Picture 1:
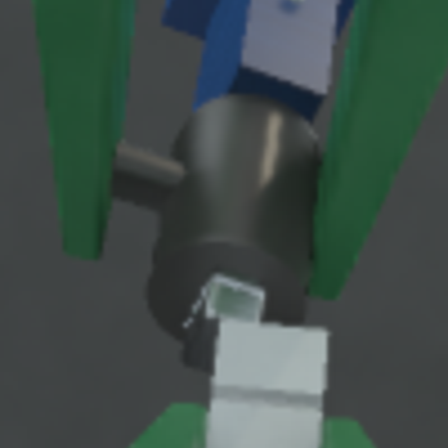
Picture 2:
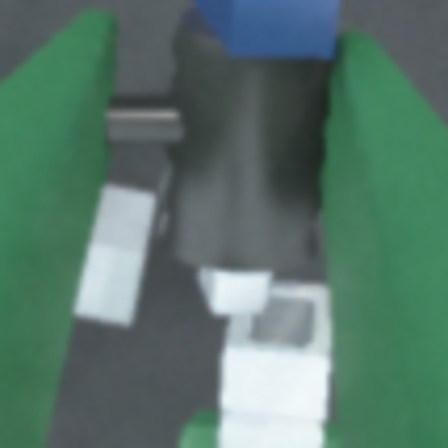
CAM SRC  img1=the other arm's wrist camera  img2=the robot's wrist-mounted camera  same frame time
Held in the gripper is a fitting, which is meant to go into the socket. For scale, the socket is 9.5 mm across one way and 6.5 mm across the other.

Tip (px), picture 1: (219, 347)
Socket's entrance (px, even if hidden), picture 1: (270, 364)
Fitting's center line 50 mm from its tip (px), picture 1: (266, 28)
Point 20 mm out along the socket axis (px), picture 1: (286, 206)
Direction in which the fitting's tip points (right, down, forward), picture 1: [-0.09, 0.79, -0.61]
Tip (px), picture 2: (232, 296)
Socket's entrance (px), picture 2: (282, 316)
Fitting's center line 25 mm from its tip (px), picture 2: (253, 65)
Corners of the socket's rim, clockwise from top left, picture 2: (255, 289), (315, 295), (310, 345), (246, 338)
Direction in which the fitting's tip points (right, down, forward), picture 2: [-0.08, 0.94, 0.32]
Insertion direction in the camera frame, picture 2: [-0.05, 0.90, 0.43]
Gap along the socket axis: 1.7 mm
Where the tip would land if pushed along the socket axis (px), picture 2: (232, 310)
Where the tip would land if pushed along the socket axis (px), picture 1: (217, 361)
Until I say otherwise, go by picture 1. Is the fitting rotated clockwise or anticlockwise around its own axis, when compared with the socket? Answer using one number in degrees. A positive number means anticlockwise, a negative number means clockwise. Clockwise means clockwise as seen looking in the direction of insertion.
17
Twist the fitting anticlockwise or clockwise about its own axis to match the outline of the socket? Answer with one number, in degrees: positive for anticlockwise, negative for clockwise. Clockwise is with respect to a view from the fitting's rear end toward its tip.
-17
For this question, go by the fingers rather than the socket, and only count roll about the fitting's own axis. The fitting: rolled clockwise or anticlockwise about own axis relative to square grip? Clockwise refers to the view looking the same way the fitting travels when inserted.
Anticlockwise
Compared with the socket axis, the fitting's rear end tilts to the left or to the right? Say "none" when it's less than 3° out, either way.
none
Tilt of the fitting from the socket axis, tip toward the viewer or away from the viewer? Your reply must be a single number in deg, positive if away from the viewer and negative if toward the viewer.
-7
